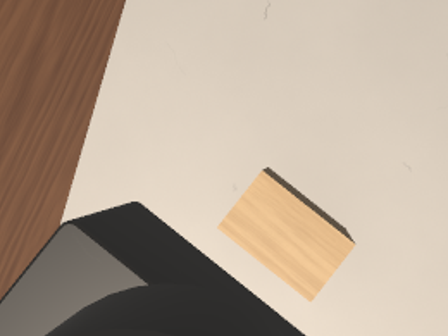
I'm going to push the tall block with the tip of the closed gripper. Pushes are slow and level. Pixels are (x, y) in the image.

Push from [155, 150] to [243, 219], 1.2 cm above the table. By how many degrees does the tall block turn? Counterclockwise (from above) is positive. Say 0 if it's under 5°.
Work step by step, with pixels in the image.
In the image, it goes mostly right.
The center of mass is at [287, 228]. Projected to the push's height, it's at [288, 223].
The push's line passes below the center of mass.
Pushing right, below the center of mass, turns it counterclockwise.
Answer: 28
